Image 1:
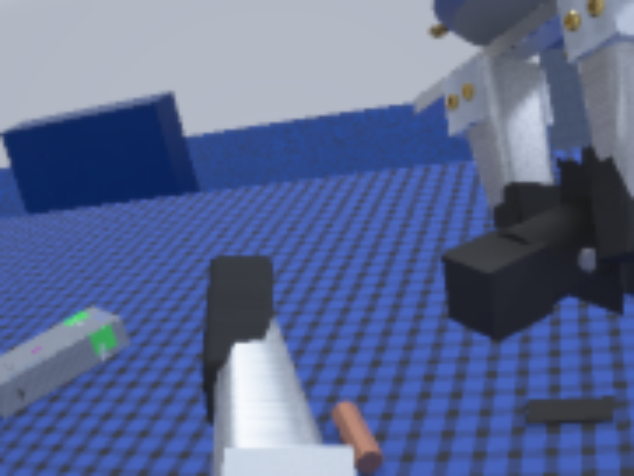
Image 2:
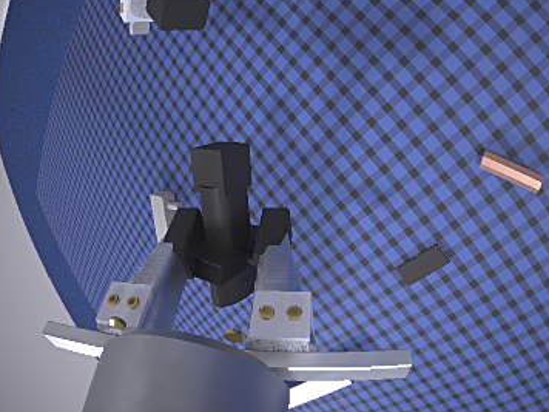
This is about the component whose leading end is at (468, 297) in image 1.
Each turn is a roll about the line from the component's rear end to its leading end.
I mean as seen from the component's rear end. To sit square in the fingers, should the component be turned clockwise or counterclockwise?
Clockwise
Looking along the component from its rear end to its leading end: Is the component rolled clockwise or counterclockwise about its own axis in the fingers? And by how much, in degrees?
Counterclockwise, 26°
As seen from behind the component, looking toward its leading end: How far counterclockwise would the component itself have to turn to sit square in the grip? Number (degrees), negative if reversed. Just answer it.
-26
